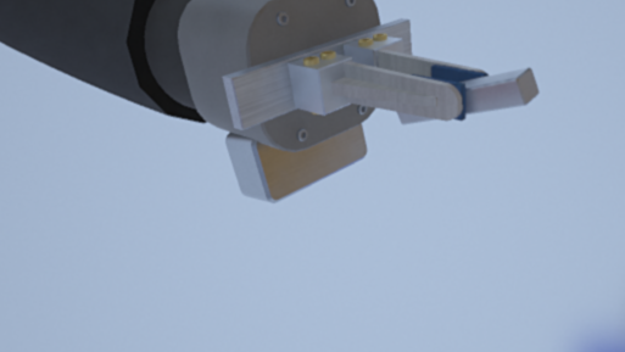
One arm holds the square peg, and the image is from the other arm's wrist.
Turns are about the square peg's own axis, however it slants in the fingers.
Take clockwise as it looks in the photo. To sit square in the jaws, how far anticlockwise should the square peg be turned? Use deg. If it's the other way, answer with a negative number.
-8
